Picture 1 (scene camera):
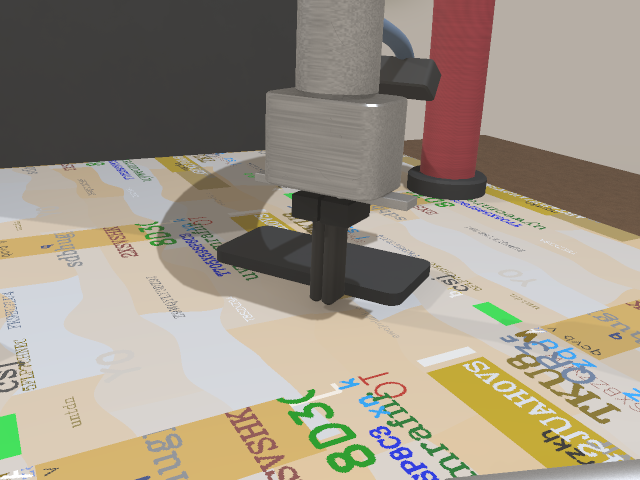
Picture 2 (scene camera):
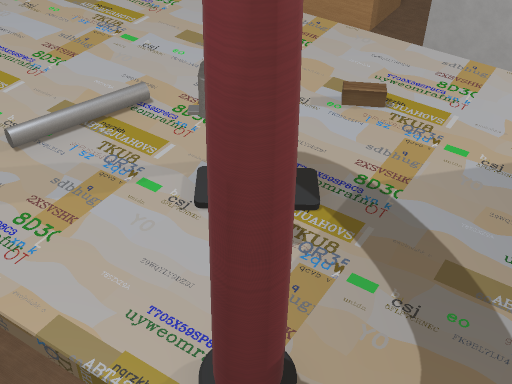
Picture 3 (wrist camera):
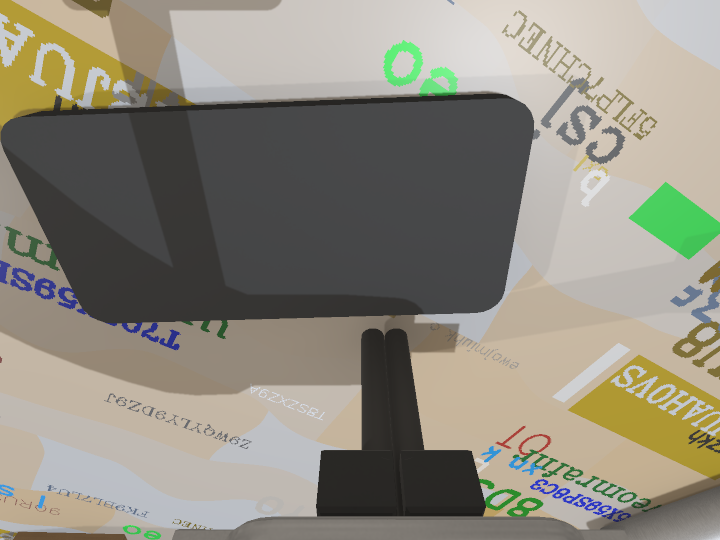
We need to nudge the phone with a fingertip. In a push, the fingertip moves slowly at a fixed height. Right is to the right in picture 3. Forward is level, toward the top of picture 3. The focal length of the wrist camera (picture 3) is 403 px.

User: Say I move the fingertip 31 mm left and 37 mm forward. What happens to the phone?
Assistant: It slides along with almost no turn.

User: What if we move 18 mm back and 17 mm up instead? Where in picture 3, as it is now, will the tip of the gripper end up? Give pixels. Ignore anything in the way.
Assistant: (384, 409)

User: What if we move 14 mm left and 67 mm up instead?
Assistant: (343, 513)

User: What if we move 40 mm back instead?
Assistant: (380, 410)

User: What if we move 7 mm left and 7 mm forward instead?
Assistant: (367, 331)

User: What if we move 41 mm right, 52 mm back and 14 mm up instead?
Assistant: (472, 454)
